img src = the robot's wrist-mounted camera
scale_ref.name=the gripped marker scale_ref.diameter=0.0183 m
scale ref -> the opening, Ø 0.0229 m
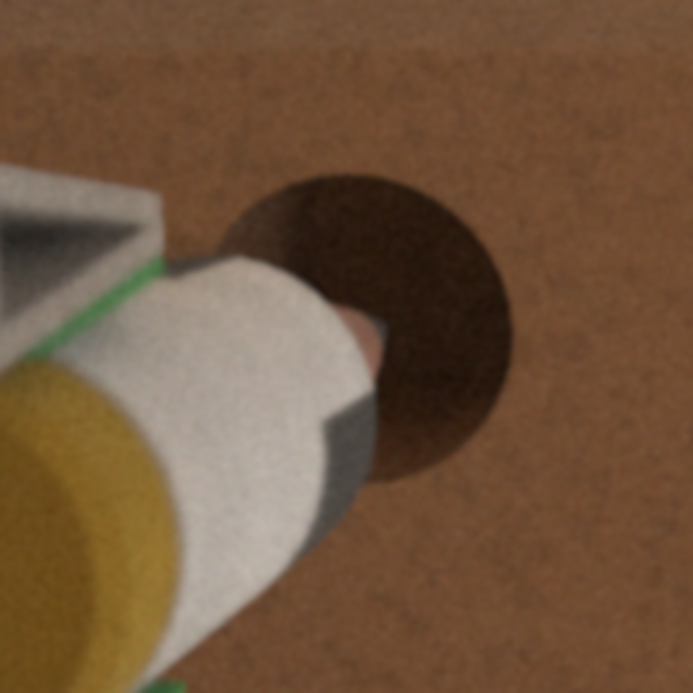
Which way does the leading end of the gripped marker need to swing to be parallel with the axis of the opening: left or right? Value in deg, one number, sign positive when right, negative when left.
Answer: 1
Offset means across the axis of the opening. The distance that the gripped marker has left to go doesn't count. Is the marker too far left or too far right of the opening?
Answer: right
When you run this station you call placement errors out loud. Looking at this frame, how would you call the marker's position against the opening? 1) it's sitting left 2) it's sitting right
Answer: 2
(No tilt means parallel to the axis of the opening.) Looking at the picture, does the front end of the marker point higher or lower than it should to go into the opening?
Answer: lower
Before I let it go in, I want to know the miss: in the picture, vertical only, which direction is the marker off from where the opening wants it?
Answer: Up
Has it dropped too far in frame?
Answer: No
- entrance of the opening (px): (354, 330)
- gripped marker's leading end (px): (373, 331)
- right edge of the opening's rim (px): (513, 330)
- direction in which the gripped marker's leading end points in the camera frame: [-0.01, -0.08, 1.00]
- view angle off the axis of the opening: 18 degrees
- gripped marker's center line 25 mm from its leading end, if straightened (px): (286, 416)
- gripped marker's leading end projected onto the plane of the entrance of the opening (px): (387, 317)
